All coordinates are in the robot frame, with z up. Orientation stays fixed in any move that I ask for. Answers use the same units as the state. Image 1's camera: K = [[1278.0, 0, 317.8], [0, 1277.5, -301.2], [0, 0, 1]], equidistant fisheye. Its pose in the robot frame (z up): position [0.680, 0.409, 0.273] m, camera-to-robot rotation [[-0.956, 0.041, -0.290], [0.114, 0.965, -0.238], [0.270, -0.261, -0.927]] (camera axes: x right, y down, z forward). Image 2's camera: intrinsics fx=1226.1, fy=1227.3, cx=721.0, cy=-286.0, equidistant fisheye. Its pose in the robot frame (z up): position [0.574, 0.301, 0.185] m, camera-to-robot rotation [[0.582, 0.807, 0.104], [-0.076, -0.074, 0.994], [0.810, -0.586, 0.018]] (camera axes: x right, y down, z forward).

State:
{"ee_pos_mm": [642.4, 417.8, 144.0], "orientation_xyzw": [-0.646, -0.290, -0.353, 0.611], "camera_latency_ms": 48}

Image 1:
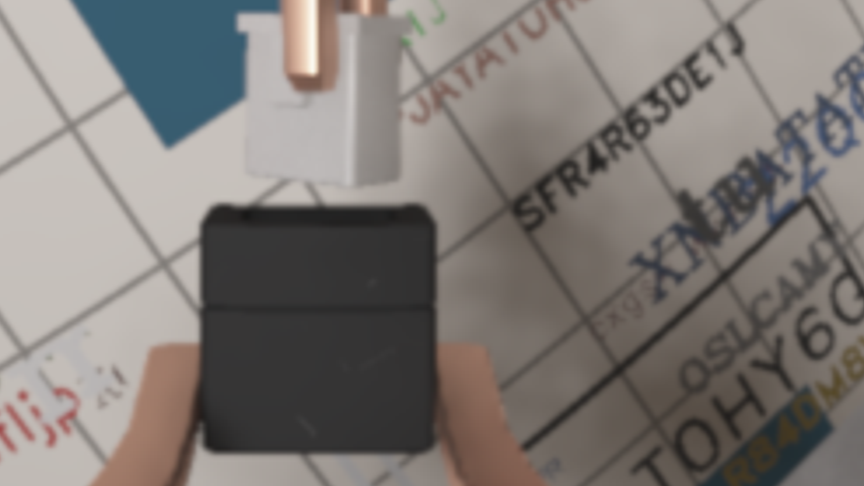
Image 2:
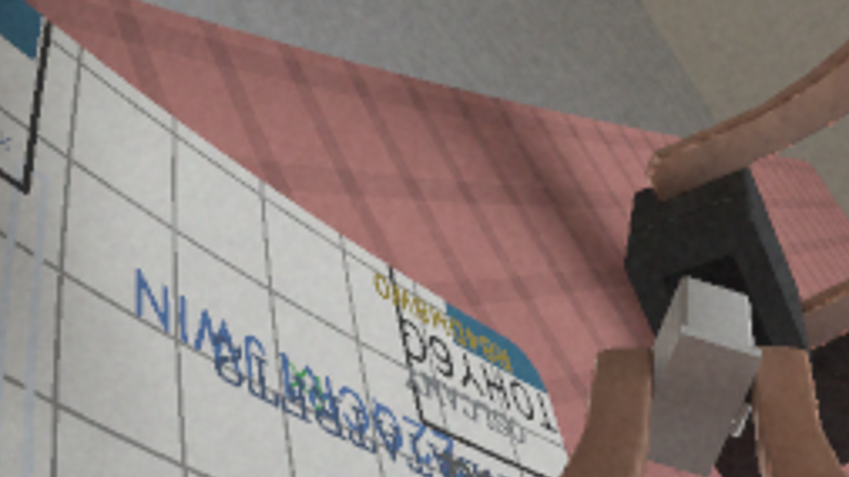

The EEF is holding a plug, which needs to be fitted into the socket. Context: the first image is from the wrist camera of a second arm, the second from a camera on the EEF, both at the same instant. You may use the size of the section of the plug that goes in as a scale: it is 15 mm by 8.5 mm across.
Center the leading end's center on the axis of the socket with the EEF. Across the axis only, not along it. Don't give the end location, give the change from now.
[1.1, -0.1, 2.9]

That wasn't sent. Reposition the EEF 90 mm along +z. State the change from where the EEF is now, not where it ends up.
[0.0, 0.0, 90.0]
